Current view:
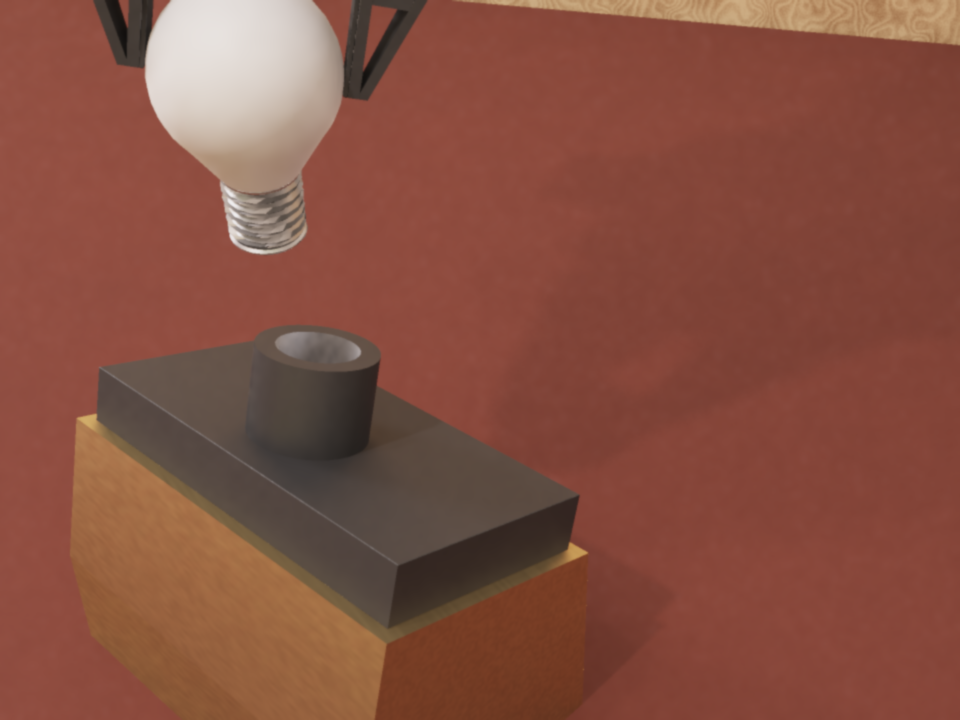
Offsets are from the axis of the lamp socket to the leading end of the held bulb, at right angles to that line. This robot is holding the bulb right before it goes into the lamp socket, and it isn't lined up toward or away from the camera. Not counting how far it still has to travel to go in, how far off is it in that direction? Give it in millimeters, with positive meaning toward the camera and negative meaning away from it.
-4.8 mm
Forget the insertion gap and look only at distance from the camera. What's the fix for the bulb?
Move it toward the camera.
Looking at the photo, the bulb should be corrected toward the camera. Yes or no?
Yes
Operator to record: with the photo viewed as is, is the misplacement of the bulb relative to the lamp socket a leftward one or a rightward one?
Leftward
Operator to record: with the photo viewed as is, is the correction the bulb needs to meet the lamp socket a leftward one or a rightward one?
Rightward
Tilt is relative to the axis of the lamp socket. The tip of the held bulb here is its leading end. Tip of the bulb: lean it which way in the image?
Left
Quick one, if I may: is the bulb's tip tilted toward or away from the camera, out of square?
Away
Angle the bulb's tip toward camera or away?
toward
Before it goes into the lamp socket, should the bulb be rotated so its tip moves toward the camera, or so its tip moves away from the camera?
It should be rotated so its tip moves toward the camera.
